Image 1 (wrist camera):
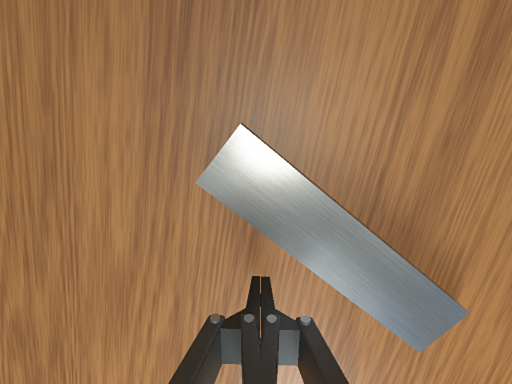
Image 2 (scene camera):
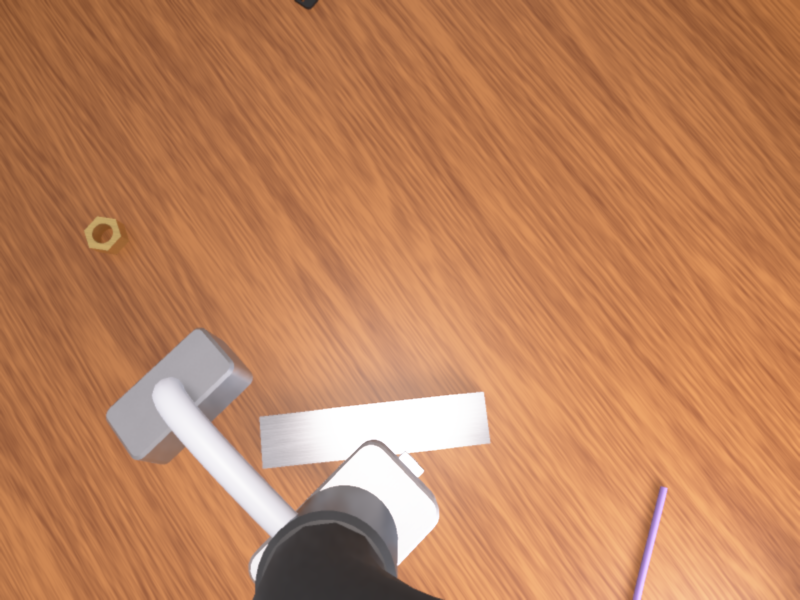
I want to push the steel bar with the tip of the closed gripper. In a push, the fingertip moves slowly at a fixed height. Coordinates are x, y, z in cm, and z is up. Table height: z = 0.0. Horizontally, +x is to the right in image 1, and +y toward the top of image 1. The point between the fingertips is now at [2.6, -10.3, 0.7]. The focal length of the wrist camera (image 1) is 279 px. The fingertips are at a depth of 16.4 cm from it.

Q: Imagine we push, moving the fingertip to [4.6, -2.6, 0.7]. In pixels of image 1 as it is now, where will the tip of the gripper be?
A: [299, 160]

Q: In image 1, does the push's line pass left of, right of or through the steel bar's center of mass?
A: Left of it

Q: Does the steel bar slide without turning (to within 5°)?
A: No
